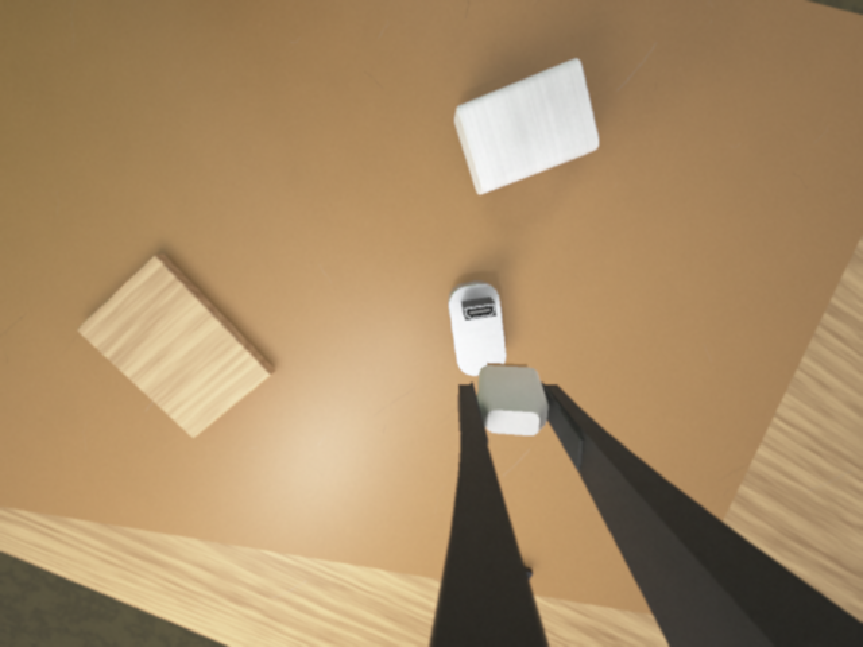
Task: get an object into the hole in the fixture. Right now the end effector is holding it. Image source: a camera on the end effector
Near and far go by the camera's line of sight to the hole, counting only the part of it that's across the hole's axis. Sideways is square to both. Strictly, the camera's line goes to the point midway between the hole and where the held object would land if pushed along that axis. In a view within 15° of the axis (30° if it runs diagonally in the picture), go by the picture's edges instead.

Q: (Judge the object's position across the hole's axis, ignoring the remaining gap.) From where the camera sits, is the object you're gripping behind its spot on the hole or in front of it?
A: Behind
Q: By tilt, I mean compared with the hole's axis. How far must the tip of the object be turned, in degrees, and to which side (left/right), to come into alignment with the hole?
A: 8.1 degrees, left
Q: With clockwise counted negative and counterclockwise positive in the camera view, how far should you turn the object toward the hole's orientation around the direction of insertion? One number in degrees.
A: +9.1°
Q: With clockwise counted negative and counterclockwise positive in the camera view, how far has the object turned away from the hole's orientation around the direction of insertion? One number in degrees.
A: -9.1°
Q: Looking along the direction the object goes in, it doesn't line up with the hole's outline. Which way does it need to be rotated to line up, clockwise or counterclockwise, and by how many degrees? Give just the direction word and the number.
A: counterclockwise 9.1
